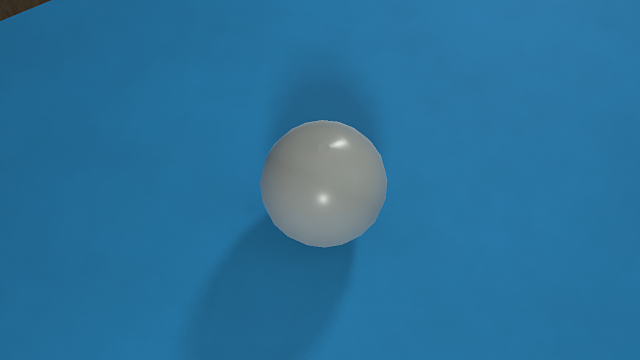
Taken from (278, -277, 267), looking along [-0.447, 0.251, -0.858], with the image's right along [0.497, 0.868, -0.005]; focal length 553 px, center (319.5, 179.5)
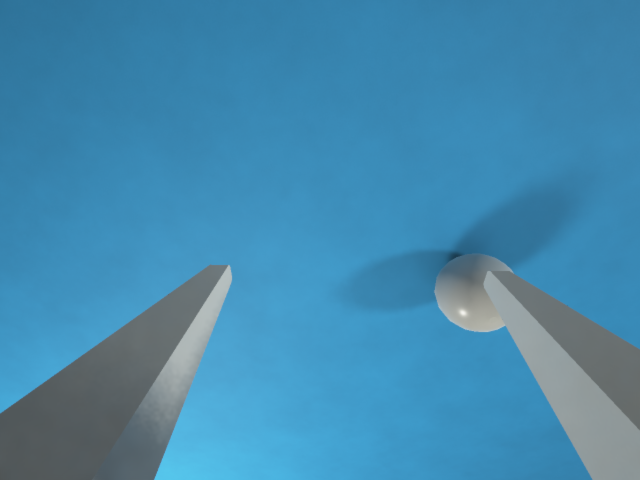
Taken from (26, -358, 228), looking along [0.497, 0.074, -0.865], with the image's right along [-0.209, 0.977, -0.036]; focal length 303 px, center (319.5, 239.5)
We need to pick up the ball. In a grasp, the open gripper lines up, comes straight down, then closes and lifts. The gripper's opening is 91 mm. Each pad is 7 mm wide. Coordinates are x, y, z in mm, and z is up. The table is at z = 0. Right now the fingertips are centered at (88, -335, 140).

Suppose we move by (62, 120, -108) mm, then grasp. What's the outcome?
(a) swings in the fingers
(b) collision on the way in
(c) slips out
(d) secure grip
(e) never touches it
d
